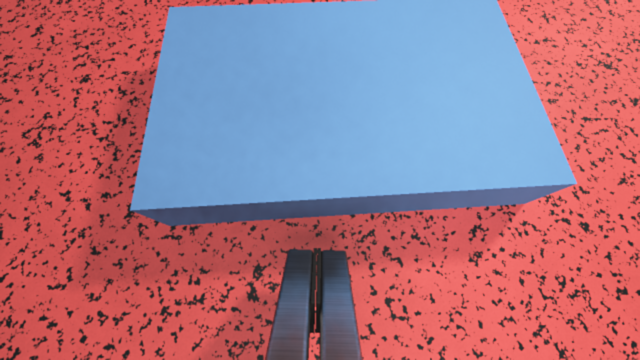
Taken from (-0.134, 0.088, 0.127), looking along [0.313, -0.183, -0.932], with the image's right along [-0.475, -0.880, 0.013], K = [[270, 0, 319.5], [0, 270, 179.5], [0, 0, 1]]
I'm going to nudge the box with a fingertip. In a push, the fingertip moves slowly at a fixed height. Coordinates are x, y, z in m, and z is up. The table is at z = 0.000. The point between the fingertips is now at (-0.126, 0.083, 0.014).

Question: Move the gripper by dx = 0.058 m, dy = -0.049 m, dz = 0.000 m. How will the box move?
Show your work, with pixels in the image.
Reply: The push goes from (316, 260) to (347, 107).
In the image, it goes mostly up.
The center of mass is at (343, 103).
The push's line passes through the center of mass.
Pushing up, through the center of mass, slides it with almost no turn.
Answer: It slides along with almost no turn.
